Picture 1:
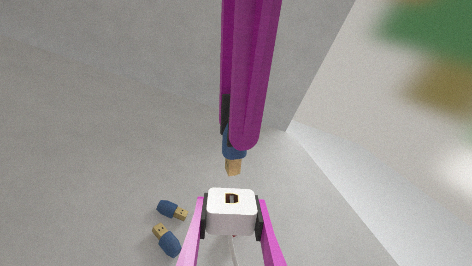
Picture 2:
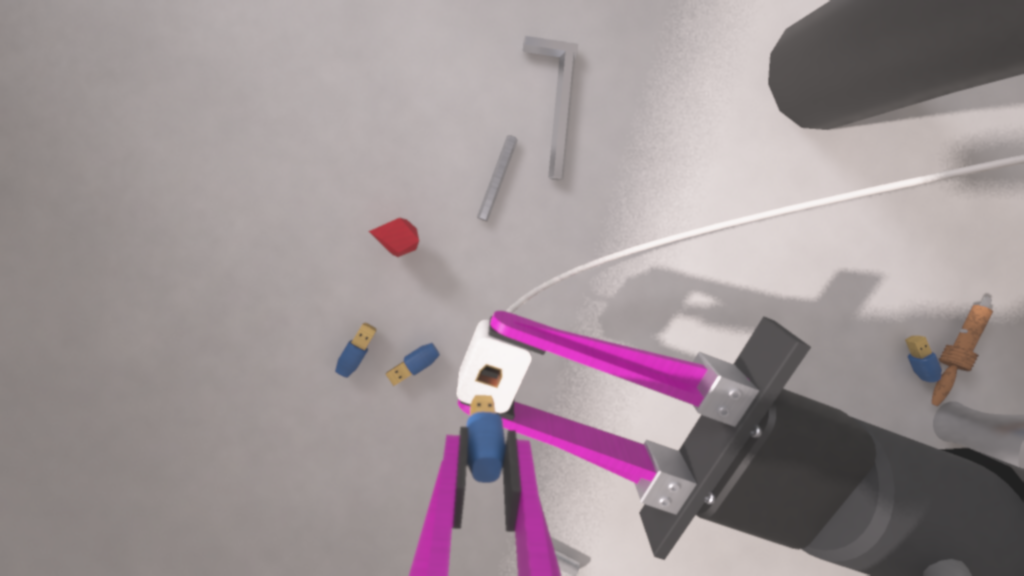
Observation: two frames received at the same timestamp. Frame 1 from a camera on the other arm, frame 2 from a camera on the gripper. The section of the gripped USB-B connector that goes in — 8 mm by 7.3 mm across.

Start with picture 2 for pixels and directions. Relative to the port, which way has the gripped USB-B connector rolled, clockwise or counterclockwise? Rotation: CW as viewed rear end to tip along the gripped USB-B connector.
Counterclockwise

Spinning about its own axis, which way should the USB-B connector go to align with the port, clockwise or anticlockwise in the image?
It should go clockwise.

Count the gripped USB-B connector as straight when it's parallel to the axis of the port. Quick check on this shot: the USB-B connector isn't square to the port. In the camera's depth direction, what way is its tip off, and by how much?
Toward the camera, 2°

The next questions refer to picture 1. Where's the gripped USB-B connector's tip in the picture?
(232, 171)

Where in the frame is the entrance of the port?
(231, 198)

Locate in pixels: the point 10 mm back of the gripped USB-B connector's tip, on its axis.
(233, 156)

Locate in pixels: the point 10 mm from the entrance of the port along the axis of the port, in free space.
(233, 184)

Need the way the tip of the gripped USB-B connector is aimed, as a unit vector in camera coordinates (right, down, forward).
[-0.05, 0.89, 0.45]

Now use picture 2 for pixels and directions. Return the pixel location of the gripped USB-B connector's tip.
(482, 403)

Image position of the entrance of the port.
(490, 375)

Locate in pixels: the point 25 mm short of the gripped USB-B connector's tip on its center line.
(486, 458)

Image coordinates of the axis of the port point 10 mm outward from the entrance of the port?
(490, 391)

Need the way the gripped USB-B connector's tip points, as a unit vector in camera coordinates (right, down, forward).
[-0.07, -0.37, 0.93]

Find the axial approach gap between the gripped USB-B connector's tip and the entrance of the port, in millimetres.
17.3 mm

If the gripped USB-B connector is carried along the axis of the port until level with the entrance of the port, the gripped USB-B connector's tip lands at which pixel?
(482, 375)

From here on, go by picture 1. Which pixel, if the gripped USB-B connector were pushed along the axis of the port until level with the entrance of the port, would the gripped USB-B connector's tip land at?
(230, 195)
